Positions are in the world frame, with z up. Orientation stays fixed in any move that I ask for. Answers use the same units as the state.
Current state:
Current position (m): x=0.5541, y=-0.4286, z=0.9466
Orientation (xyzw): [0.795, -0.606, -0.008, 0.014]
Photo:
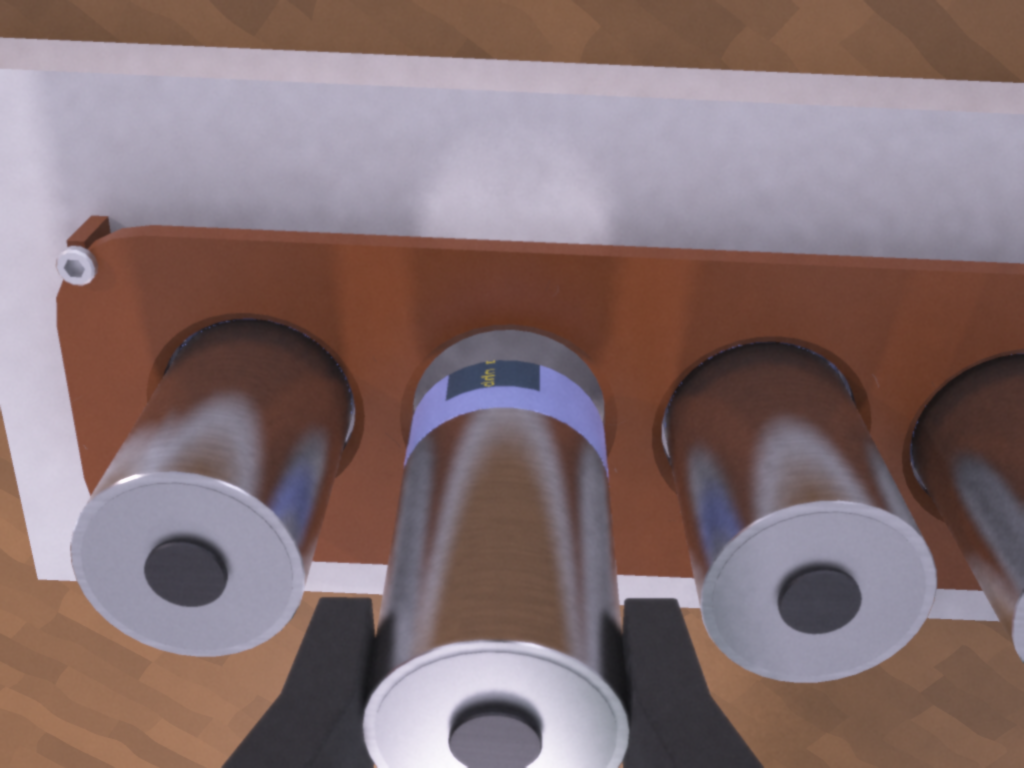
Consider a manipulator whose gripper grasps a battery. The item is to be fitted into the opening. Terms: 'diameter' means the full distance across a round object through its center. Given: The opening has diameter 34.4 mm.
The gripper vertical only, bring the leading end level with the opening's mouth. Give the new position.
x=0.5541, y=-0.4286, z=0.9382
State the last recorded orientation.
[0.795, -0.606, -0.008, 0.014]
